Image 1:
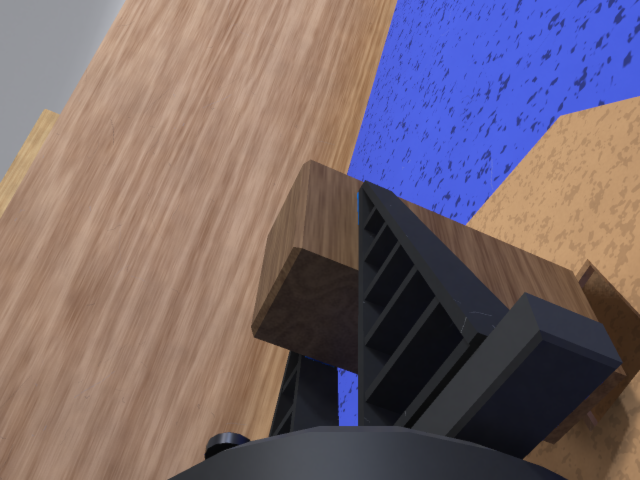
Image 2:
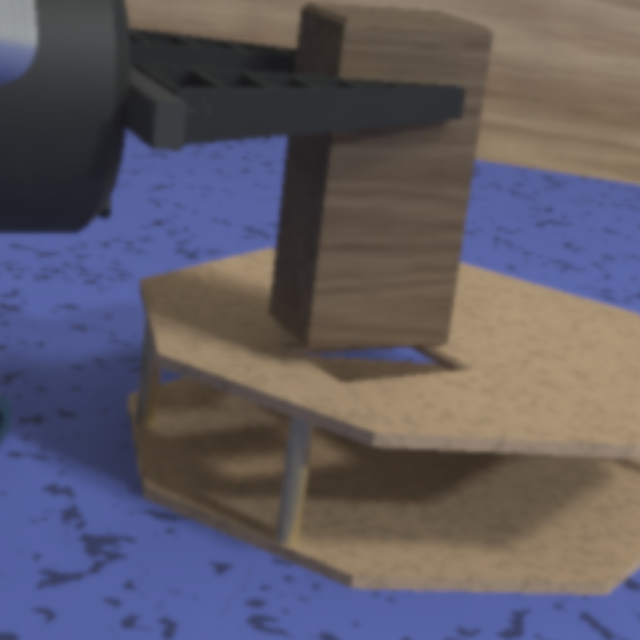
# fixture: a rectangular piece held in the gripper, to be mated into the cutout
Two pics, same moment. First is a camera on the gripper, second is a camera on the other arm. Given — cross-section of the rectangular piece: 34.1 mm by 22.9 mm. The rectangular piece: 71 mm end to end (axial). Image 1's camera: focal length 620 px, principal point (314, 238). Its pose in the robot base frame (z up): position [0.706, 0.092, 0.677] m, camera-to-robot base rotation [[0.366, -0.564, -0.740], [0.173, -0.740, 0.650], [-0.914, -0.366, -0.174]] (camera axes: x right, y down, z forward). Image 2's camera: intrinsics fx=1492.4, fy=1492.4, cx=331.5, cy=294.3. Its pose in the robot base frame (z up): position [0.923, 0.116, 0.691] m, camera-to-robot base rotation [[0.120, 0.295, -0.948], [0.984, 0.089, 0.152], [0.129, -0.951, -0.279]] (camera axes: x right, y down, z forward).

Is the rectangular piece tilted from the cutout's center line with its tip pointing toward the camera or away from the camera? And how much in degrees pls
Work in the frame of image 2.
1.2 deg away
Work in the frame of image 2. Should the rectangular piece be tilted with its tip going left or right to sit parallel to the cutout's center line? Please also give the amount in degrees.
0.8 deg left
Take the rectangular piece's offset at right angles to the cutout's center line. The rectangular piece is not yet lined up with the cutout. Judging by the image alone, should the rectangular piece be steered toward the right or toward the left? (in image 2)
Toward the right
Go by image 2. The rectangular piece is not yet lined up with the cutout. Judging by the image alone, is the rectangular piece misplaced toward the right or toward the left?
Toward the left
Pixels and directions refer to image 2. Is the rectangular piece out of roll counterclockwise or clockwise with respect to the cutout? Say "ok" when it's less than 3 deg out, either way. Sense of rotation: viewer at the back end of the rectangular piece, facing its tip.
Clockwise
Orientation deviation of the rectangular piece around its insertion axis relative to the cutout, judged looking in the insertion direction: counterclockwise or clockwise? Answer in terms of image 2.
clockwise
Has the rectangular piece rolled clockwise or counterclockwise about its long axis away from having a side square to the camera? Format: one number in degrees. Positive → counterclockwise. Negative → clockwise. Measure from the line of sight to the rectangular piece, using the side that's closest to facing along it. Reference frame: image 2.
27.0
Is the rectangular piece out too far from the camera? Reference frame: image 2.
Yes
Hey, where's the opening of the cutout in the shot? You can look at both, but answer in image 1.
(588, 338)
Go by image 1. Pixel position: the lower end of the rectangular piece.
(568, 354)
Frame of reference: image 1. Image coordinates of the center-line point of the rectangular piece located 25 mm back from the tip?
(473, 317)
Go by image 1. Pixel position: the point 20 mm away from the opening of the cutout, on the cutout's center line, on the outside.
(514, 307)
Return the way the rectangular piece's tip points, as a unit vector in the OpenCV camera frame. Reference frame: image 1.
[0.91, 0.36, 0.20]
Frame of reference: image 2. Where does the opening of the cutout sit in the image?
(377, 356)
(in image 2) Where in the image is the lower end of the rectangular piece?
(356, 333)
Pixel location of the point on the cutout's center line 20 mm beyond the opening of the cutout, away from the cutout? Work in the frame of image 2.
(389, 271)
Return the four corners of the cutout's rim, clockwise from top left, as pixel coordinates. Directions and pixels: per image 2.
(285, 344), (407, 334), (468, 368), (342, 381)
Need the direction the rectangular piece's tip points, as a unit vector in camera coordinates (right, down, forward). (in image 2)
[-0.11, 0.95, 0.30]
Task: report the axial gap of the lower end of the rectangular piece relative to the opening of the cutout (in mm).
4.3
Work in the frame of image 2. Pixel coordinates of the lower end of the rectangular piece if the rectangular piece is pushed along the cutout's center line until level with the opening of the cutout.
(354, 351)
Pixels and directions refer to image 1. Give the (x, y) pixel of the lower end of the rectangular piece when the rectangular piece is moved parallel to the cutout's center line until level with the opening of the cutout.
(584, 360)
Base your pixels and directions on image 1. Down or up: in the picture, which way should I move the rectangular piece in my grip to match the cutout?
up
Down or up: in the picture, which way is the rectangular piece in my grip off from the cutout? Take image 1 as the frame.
down
